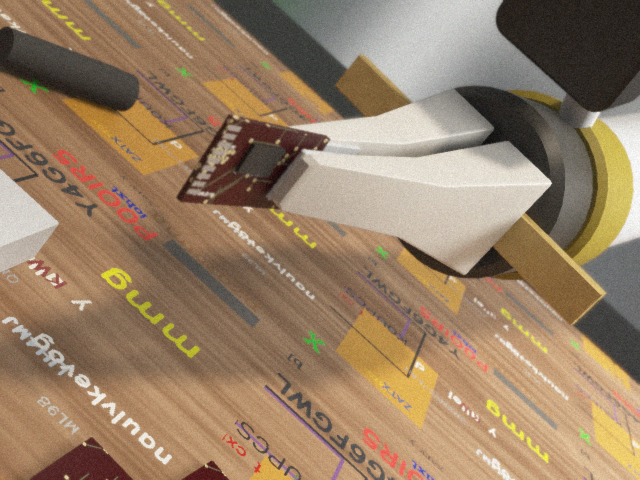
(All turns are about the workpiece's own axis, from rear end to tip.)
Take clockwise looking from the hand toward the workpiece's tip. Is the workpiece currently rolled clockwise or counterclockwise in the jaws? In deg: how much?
4° clockwise

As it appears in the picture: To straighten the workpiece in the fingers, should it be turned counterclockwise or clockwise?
Clockwise
